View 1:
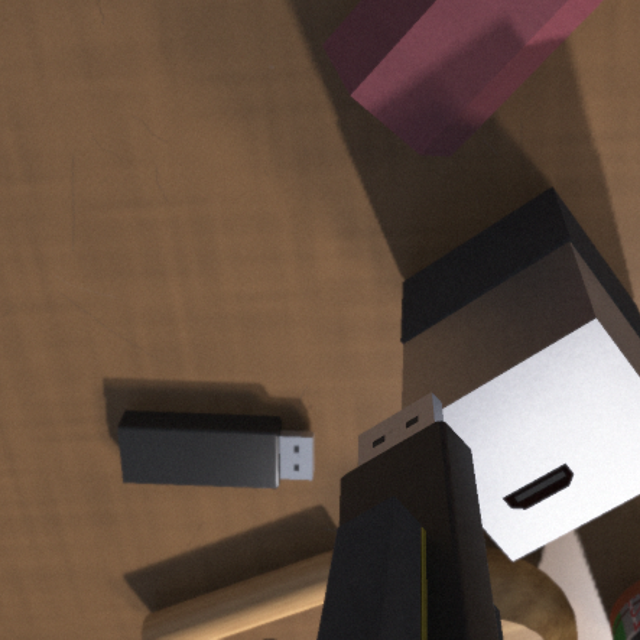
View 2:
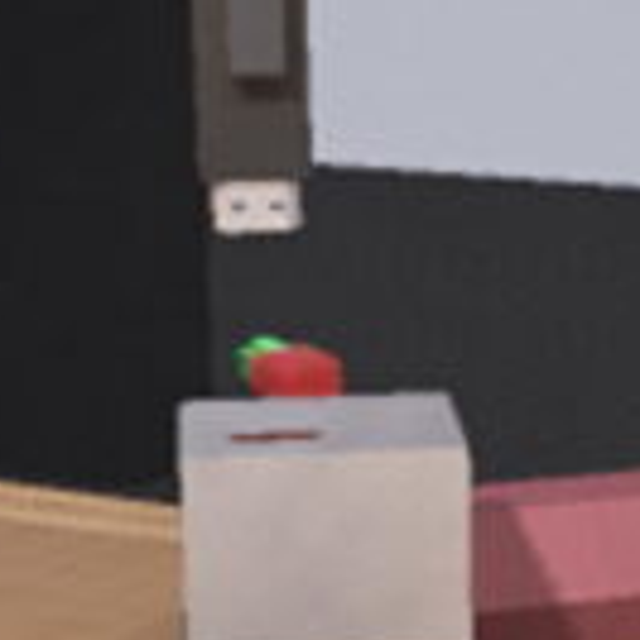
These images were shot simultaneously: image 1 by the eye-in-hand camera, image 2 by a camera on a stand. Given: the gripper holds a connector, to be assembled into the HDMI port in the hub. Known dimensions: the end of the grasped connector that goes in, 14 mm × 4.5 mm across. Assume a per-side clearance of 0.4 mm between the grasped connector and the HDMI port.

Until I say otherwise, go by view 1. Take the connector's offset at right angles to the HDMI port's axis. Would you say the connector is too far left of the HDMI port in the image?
Yes
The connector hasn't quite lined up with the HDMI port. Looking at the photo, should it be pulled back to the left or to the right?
It should be pulled back to the right.
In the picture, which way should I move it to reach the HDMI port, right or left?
right
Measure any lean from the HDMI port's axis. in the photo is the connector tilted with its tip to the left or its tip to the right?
left
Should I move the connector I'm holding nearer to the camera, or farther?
I should move it farther.
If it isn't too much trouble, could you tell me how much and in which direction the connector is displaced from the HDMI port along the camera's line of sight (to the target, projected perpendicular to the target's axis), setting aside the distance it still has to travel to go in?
37.4 mm toward the camera
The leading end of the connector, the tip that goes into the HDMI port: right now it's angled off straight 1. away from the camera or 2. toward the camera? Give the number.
2
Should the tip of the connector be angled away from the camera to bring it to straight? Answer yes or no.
yes
